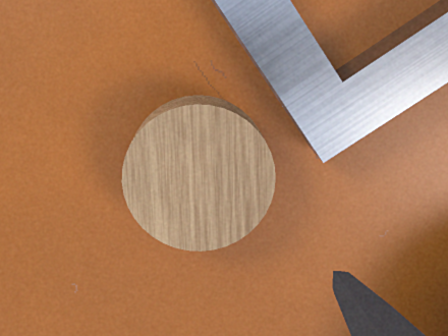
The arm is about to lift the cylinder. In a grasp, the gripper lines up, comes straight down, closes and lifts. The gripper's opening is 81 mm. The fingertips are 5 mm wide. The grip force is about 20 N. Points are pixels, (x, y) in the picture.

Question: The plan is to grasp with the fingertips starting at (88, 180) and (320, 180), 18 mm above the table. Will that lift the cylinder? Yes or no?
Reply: Yes
